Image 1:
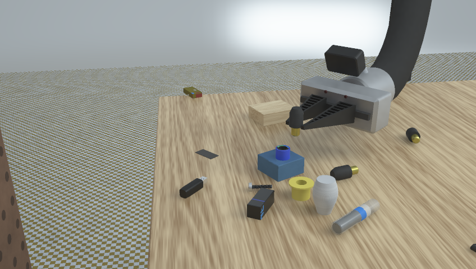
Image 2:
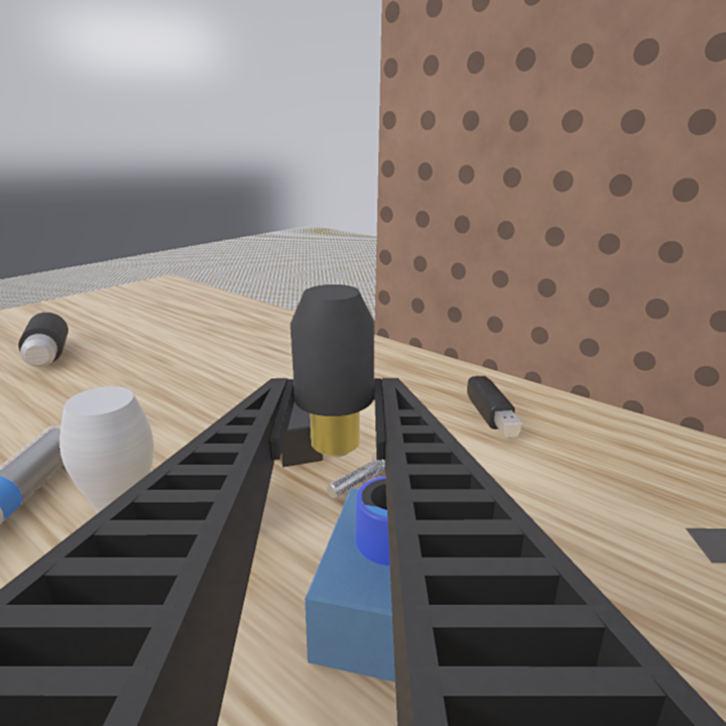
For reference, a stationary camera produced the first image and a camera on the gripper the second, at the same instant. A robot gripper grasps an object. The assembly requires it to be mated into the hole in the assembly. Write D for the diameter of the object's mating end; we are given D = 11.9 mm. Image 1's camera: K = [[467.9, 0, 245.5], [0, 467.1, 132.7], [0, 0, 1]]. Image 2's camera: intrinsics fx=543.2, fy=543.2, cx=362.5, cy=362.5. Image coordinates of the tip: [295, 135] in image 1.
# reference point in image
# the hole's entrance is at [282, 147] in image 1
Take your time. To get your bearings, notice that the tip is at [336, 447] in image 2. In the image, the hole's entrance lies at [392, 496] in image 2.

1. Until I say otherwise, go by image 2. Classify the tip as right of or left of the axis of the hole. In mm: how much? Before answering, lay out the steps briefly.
Tip at [336, 447], hole at [392, 496]
Gap along the axis ≈ 20.3 mm
Pushed straight in, it lands at [336, 514]
Its miss has a component of 55.6 px left
Scale that way ≈ 3.75 px/mm
Offset = 55.6 / 3.75 = 14.8 mm
Answer: left, 14.8 mm
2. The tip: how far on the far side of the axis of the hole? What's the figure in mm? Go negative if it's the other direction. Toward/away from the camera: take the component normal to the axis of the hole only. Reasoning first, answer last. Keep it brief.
Image 2: tip at [336, 447], hole at [392, 496]
Image 1: tip at [295, 135], hole at [282, 147]
Let g be the gap along the axis, d the offset away from image 2's camera, and s the offset to the right in image 2
s ≈ -14.8 mm
In image 2 it looks 10.9 mm out along the axis: 0.79 g + 0.61 d + 0.04 s = 10.9
In image 1 it looks 17.3 mm out along the axis: 0.91 g - 0.32 d + 0.25 s = 17.3
Solving: g = 20.4 mm, d = -7.6 mm
Answer: -7.6
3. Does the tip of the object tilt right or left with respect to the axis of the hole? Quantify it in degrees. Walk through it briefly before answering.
Tip at [336, 447]
30 mm back along its center line: [332, 333]
If it were straight, that would be at [334, 333]
The difference has a component of 2.2 px left
At about 4.48 px/mm, that's 2.2 / 4.48 = 0.5 mm
Its rear end leans asin(0.5 / 30) = 1° that way, so its tip points right
Answer: right, 1°
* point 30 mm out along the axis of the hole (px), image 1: [283, 127]
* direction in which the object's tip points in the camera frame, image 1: [0.00, 0.92, 0.39]
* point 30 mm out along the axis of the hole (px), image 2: [396, 399]
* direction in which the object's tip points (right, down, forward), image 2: [0.00, 0.92, 0.40]
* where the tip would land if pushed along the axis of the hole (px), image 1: [294, 148]
